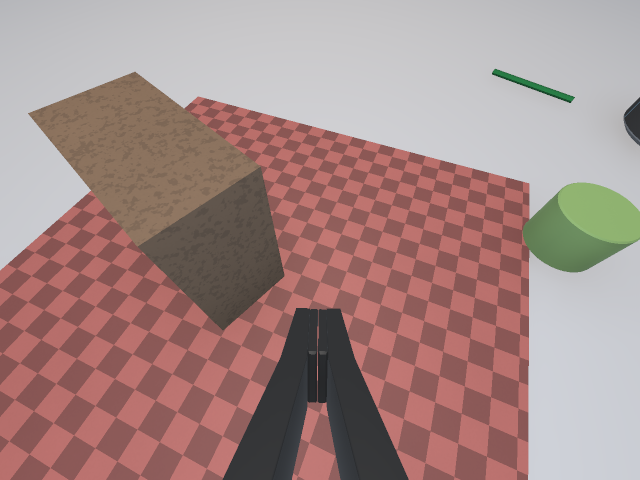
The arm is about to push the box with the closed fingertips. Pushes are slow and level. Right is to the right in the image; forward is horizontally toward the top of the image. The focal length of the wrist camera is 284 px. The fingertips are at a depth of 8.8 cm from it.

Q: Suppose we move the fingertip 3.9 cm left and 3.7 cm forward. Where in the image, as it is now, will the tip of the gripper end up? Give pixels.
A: [215, 232]

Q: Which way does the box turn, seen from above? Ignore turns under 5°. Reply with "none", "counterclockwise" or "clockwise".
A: none

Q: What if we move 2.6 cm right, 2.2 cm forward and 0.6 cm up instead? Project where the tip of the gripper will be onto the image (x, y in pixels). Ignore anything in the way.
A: [395, 260]

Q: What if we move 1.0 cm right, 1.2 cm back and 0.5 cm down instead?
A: [349, 376]

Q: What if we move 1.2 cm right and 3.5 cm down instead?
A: [346, 354]
